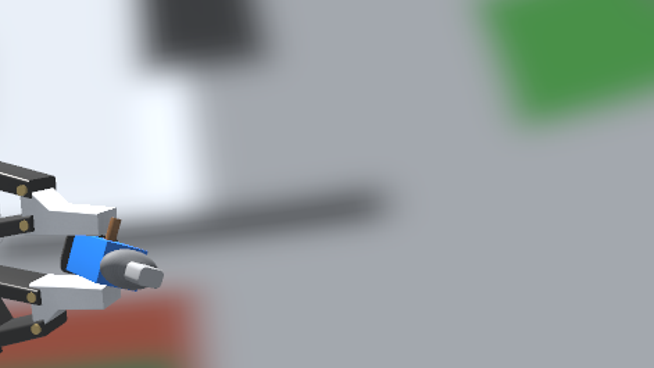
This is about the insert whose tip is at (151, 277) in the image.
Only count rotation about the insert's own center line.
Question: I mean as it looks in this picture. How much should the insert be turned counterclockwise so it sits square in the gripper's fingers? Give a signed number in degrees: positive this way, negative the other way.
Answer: +20.7
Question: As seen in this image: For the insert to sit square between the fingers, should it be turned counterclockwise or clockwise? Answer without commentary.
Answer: counterclockwise
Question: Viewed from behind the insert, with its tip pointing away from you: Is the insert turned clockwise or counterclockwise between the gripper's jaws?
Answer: counterclockwise
